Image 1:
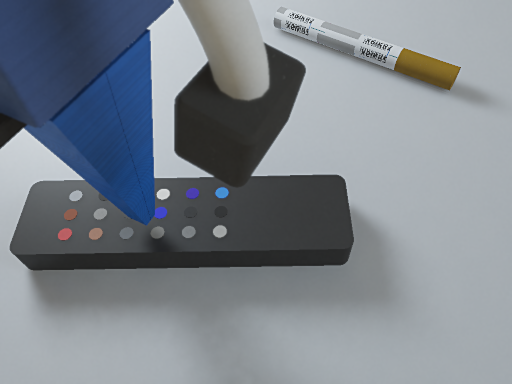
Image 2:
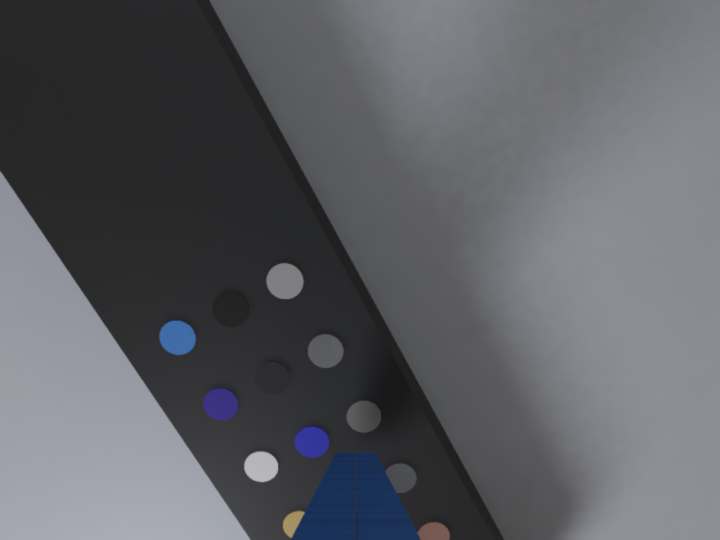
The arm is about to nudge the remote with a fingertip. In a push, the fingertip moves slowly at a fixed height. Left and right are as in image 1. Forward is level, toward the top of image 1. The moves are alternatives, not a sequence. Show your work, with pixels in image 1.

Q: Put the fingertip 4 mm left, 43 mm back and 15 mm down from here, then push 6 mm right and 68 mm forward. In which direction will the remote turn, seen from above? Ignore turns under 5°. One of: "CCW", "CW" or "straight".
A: Center of mass: (186, 221)
Path: (129, 310) to (159, 194)
Looking along the push, its line passes 18 mm left of the center of mass.
Pushing on the left turns it clockwise.
Answer: CW

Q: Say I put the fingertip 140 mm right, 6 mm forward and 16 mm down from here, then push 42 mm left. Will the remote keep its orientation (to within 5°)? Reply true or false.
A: Center of mass: (186, 221)
Path: (410, 217) to (331, 219)
The line of the push goes through the center of mass.
That leaves almost no lever to turn it.
Answer: true

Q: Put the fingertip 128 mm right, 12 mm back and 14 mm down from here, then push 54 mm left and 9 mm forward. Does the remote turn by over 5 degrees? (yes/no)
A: Center of mass: (186, 221)
Path: (394, 247) to (287, 234)
Looking along the push, its line passes 1 mm left of the center of mass.
That leaves almost no lever to turn it.
Answer: no

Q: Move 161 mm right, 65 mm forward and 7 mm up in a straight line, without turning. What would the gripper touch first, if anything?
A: Path of the gripper's tip: (142, 217) to (436, 108)
Height above the table: 25 mm to 32 mm
Nothing is in the way.
Answer: Nothing

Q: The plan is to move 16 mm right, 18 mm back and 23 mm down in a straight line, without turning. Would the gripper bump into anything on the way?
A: Path of the gripper's tip: (142, 217) to (178, 269)
Height above the table: 25 mm to 1 mm
After 9 mm, a finger hits the remote at (159, 234).
Answer: Yes.
